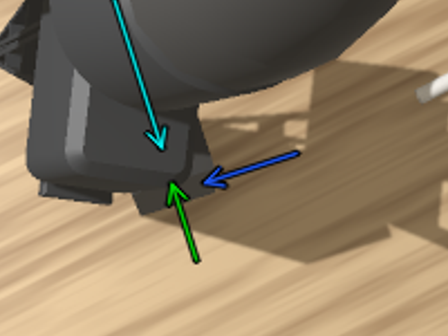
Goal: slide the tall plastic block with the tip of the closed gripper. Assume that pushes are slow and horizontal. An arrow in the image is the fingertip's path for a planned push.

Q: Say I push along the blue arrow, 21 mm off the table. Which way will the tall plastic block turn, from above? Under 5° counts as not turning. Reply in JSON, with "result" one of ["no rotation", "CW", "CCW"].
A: {"result": "CW"}
